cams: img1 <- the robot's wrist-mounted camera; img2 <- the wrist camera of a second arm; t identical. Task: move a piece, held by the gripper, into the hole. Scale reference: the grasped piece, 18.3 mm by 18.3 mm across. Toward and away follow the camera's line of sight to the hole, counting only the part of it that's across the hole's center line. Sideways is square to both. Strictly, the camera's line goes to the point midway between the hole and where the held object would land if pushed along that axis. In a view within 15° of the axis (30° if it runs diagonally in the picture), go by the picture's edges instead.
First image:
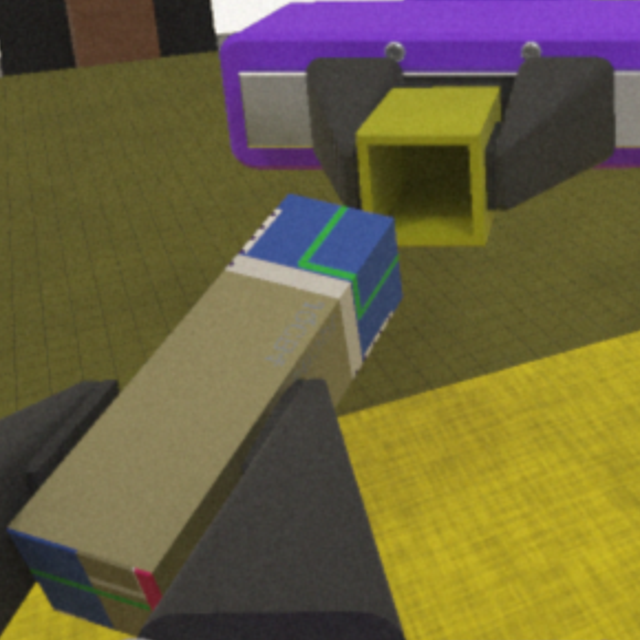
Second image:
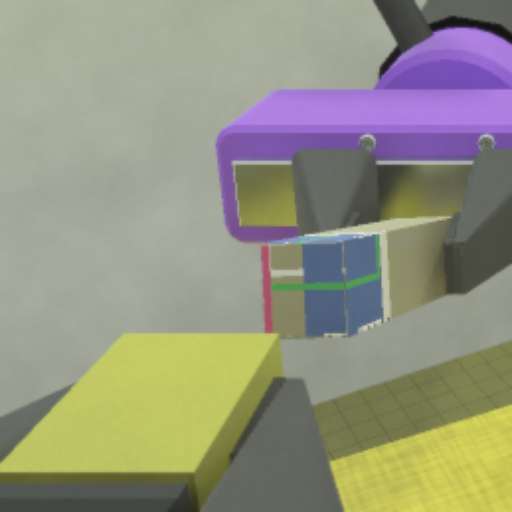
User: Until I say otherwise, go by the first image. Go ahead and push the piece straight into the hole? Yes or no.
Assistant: No. Tilt the piece's rear end 3.9° right and 23.1° towards the camera, pivoting on its tip. Twist it 6.0° counterclockwise, as seen from its rear end. Shift the piece 6.5 mm right. Then slide it straight in.

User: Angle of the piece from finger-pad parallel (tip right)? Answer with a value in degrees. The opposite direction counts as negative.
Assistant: 15.0

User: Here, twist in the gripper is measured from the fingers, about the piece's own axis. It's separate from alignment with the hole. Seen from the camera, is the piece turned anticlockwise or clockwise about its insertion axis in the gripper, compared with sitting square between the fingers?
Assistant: Clockwise

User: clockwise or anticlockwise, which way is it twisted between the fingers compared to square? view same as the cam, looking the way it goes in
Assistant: clockwise
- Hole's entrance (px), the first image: (421, 191)
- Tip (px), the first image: (348, 245)
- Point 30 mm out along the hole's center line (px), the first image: (385, 260)
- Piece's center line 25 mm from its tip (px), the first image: (264, 363)
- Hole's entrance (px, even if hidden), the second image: (211, 399)
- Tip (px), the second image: (303, 290)
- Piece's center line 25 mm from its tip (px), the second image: (365, 271)
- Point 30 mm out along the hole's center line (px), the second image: (273, 305)
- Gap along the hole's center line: 30.6 mm
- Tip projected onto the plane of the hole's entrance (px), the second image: (245, 382)
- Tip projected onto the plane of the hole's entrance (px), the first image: (391, 177)

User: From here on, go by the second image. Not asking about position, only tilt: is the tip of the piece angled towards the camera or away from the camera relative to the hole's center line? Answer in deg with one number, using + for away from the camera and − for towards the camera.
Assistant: -6.6

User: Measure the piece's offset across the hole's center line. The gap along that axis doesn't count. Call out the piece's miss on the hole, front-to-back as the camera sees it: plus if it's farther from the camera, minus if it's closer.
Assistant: -5.7 mm
